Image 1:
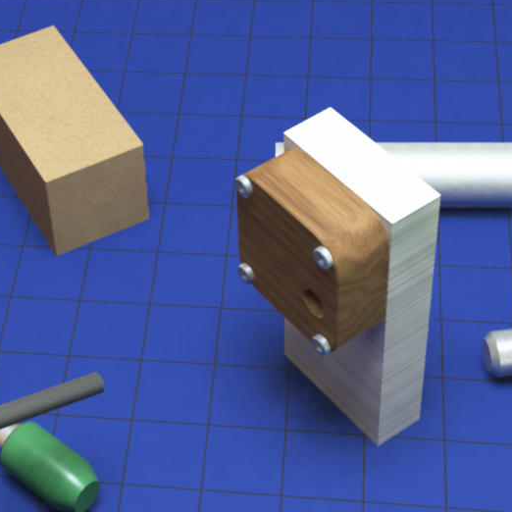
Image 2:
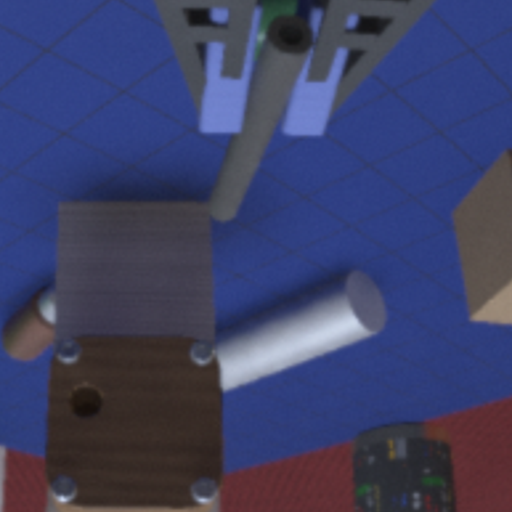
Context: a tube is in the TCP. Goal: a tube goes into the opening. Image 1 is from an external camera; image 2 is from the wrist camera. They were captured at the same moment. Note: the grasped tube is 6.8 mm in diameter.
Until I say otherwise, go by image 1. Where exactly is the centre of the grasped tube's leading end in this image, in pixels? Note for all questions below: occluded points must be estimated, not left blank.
[98, 382]
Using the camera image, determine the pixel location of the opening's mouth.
[313, 303]
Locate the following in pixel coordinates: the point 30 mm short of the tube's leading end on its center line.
[16, 411]
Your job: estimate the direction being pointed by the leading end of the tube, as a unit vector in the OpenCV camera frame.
[0.83, -0.21, 0.51]
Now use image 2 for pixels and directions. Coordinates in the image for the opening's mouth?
[85, 400]
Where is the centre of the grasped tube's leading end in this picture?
[222, 206]
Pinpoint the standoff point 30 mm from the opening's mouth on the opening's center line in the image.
[80, 359]
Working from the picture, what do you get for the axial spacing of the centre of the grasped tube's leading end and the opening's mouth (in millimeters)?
59 mm
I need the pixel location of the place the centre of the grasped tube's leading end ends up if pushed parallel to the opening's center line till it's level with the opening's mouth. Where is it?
[202, 316]
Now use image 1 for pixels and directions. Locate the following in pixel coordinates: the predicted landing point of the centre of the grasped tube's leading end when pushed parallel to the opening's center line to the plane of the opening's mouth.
[248, 295]
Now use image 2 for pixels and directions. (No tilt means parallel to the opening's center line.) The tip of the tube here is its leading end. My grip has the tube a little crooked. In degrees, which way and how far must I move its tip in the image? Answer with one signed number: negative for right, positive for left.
-2°
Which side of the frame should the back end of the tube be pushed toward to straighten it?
Left
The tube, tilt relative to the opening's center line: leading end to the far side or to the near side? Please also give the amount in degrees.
far side, 15°
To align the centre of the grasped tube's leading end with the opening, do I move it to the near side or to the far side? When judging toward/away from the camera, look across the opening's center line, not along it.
near side
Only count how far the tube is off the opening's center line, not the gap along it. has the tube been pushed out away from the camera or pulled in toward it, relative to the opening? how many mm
pushed out away from the camera, 28 mm
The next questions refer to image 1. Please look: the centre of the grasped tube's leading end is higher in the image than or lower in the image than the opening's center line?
higher
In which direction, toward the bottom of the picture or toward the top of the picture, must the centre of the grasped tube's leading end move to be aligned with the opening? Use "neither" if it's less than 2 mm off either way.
down
